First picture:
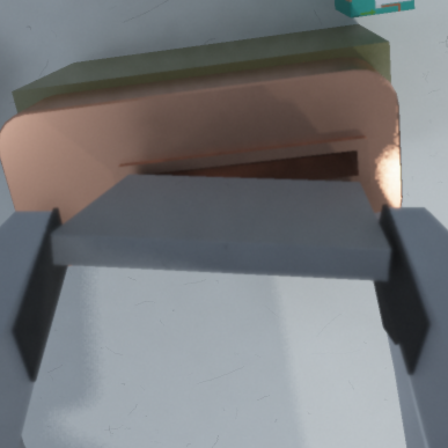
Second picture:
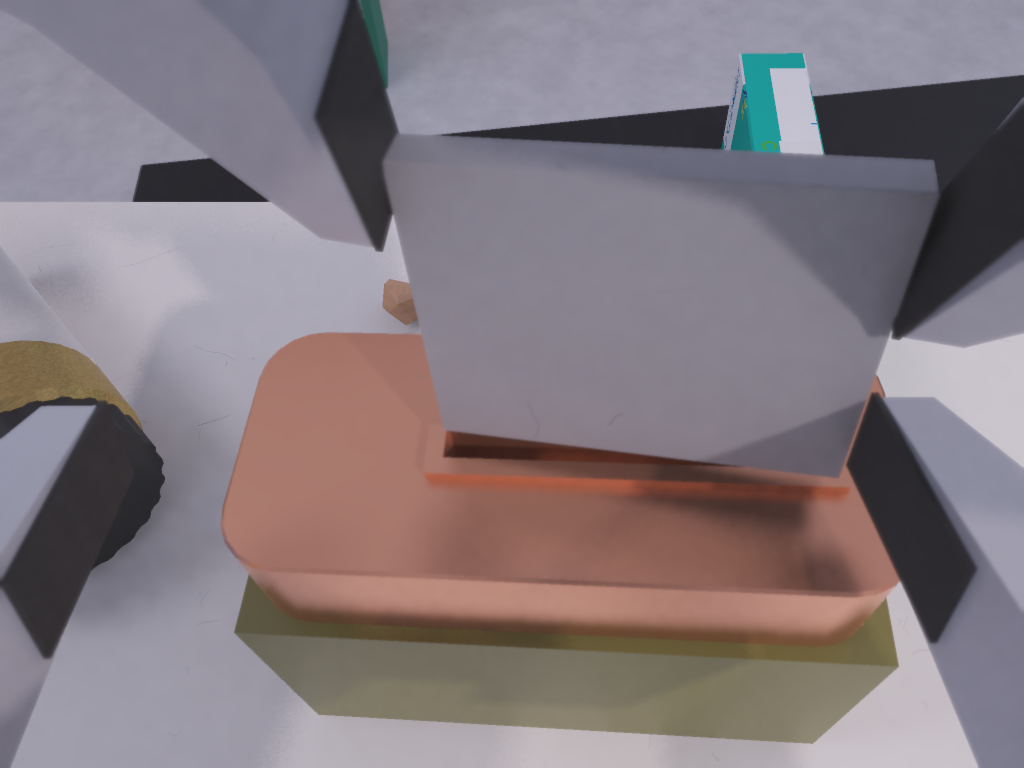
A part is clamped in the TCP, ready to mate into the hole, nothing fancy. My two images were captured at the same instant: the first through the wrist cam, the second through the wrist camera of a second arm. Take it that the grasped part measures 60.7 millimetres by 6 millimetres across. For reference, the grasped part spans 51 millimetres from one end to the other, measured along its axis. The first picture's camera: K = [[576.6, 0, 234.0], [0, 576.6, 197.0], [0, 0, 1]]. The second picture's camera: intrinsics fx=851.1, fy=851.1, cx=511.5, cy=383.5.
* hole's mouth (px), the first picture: (242, 175)
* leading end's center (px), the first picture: (241, 188)
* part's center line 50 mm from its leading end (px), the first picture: (216, 255)
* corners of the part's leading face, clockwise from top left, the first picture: (128, 174), (359, 181), (358, 204), (129, 195)
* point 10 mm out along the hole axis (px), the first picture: (240, 188)
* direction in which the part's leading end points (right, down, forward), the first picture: [0.10, -0.25, 0.96]
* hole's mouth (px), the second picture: (633, 444)
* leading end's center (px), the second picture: (634, 438)
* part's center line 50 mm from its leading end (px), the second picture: (644, 169)
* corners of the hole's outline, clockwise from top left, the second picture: (447, 420), (825, 430), (831, 469), (442, 457)
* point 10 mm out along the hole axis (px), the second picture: (637, 411)
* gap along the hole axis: 5.0 mm
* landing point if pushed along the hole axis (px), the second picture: (632, 454)
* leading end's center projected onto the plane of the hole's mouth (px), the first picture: (242, 182)
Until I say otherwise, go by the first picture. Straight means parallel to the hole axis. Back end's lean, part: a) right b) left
b
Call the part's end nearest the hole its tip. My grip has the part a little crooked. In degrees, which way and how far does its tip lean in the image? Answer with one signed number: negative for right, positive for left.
-4°
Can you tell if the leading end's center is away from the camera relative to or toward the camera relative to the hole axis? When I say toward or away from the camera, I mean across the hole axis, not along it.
away
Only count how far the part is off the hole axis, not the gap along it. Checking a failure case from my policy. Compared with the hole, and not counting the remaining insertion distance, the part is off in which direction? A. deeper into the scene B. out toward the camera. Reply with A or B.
A
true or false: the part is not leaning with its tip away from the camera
false
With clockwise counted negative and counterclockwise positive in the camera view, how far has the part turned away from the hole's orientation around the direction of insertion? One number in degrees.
-8°
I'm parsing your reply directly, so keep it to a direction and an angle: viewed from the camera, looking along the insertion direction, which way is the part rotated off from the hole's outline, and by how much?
clockwise 8°
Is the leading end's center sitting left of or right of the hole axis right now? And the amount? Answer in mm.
right, 0.3 mm
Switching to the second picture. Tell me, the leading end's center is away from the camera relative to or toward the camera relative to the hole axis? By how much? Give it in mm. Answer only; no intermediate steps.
toward, 1.9 mm
